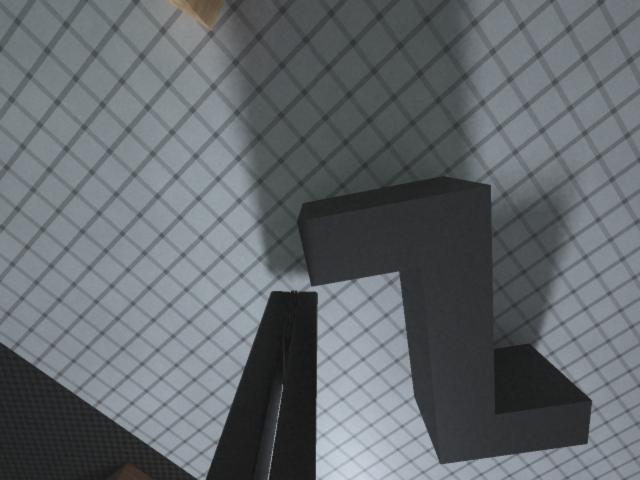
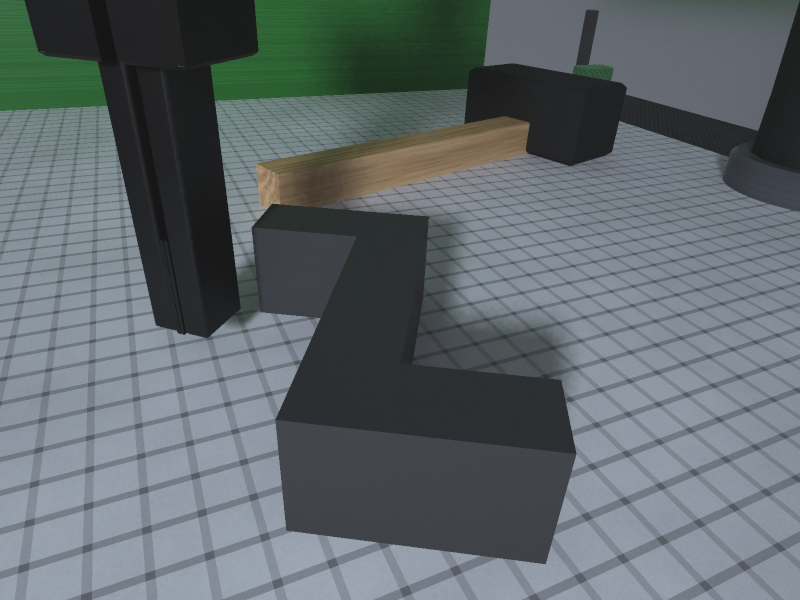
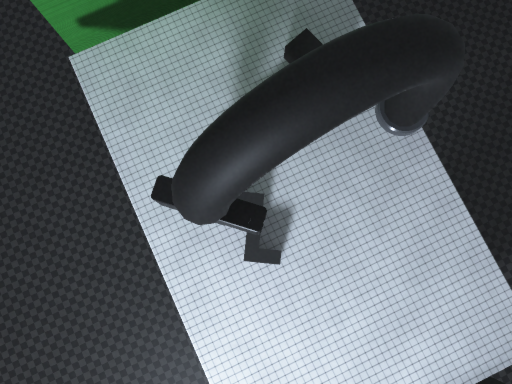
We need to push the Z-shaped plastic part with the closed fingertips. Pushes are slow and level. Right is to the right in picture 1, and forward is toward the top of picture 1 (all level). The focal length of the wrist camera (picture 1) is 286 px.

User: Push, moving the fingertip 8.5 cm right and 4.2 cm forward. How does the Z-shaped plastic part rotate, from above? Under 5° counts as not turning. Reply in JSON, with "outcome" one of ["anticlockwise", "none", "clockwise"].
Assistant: {"outcome": "clockwise"}

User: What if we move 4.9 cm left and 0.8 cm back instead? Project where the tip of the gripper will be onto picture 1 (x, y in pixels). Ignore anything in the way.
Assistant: (183, 325)
